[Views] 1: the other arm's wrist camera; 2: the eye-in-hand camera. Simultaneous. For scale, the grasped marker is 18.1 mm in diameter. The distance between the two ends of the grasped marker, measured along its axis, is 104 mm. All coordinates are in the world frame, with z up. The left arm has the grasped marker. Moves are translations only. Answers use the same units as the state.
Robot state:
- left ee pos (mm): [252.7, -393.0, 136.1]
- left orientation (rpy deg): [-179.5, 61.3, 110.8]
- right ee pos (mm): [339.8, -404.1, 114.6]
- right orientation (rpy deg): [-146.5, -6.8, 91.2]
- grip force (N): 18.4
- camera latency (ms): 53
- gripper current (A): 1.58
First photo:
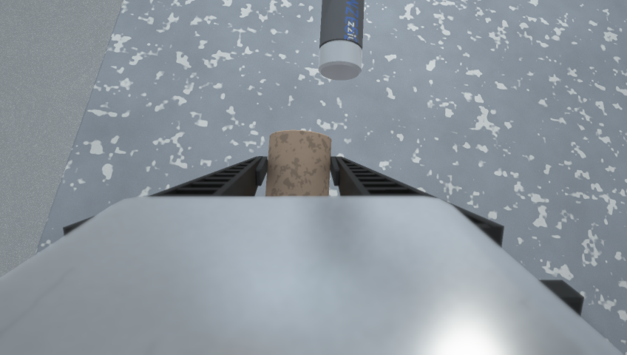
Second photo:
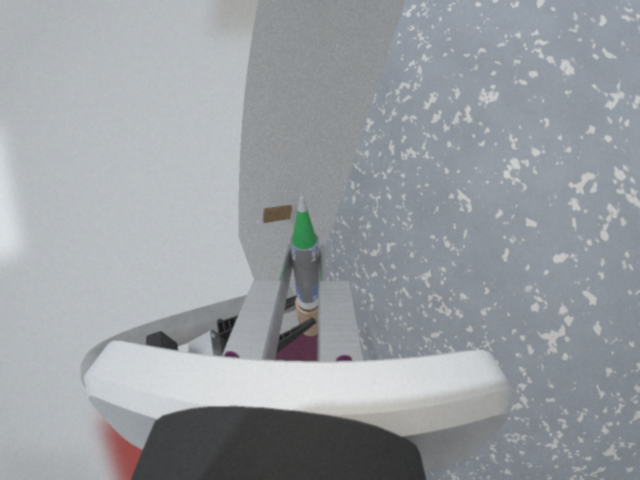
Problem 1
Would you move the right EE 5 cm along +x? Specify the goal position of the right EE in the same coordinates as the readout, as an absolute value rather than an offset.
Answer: [389.8, -404.1, 114.6]

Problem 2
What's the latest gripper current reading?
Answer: 1.58 A
